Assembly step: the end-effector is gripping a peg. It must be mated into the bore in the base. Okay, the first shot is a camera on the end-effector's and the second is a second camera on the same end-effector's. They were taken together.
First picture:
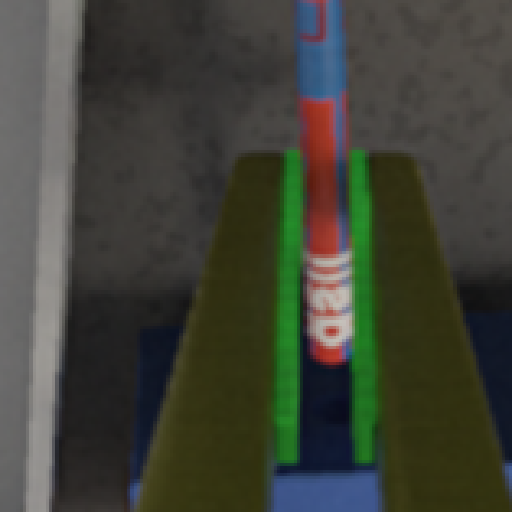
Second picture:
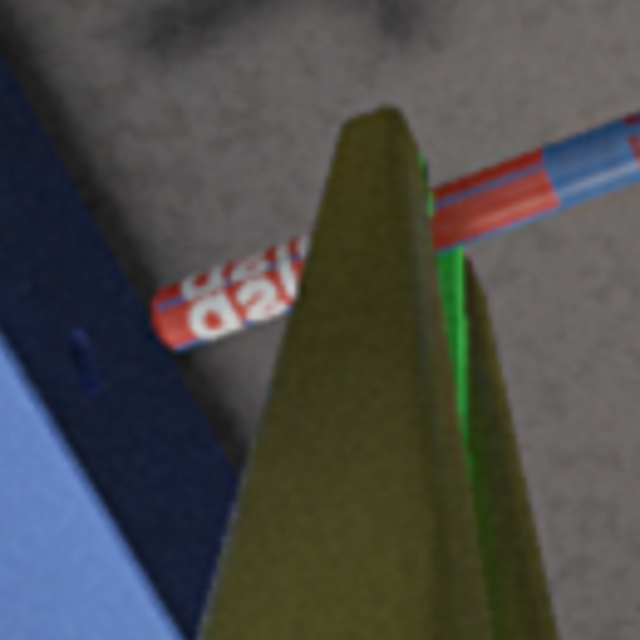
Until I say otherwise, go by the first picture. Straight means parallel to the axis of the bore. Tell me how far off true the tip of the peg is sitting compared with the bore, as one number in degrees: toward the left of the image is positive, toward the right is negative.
-2°
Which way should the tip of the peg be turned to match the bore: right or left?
Left
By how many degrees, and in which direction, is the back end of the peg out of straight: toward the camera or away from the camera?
2°, toward the camera
